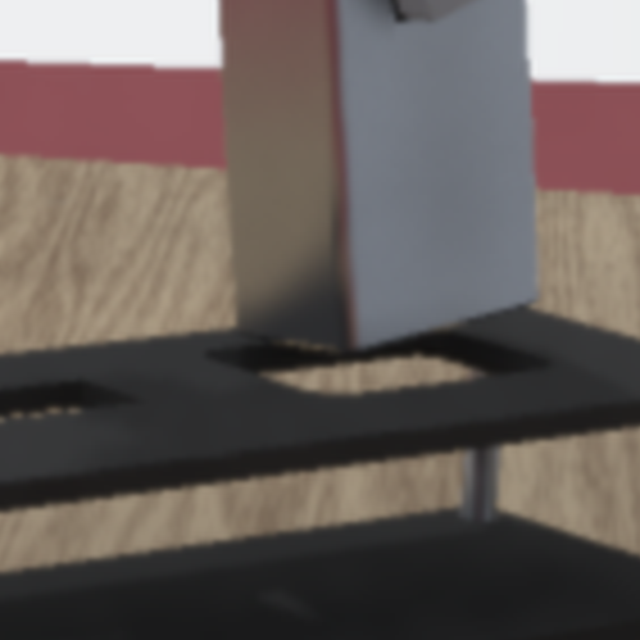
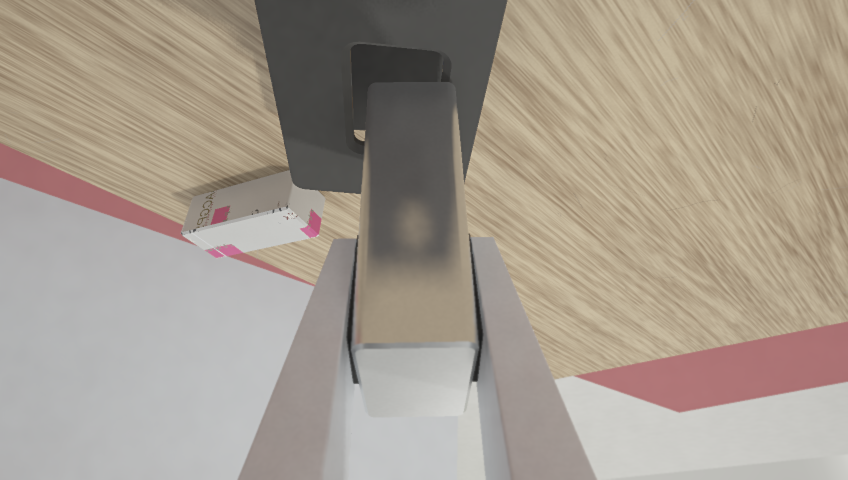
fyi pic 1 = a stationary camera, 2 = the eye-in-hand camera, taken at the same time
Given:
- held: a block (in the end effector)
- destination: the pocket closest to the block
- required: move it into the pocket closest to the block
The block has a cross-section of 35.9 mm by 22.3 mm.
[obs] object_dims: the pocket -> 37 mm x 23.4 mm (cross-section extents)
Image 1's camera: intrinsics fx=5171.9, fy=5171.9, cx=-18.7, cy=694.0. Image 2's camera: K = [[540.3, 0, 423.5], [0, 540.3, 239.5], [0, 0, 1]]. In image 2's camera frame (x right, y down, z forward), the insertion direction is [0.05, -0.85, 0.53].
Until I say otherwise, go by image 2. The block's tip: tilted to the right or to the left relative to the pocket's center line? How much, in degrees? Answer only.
Left, 4°
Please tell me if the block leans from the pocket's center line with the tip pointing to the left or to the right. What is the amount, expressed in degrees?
Left, 4°
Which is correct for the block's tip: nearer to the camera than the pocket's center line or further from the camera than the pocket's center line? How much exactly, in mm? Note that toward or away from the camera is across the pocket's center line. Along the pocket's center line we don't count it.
Further, 5.7 mm
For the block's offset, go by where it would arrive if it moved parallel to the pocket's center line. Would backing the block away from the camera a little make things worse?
Yes
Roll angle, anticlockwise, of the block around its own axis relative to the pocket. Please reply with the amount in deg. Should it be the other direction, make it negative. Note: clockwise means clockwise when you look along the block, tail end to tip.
4
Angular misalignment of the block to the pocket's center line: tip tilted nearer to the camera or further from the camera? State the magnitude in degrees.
Further, 6°
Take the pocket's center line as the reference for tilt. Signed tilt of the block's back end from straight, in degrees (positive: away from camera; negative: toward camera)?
-6°
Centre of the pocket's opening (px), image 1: (380, 359)
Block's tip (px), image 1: (388, 319)
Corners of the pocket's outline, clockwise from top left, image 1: (209, 354), (428, 328), (549, 364), (328, 391)
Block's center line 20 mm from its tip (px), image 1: (380, 165)
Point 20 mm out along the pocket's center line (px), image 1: (390, 204)
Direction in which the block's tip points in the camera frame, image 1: [0.07, 0.96, 0.28]
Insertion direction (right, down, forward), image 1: [-0.05, 0.96, 0.27]
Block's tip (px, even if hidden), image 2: (412, 134)
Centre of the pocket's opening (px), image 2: (394, 107)
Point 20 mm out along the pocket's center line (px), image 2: (388, 165)
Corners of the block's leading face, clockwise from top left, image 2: (370, 83), (452, 82), (447, 177), (378, 177)
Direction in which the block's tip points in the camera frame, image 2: [-0.02, -0.80, 0.60]
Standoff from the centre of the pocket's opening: 3.6 mm
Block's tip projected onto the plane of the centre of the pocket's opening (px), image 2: (413, 124)
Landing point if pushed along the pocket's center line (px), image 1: (386, 346)
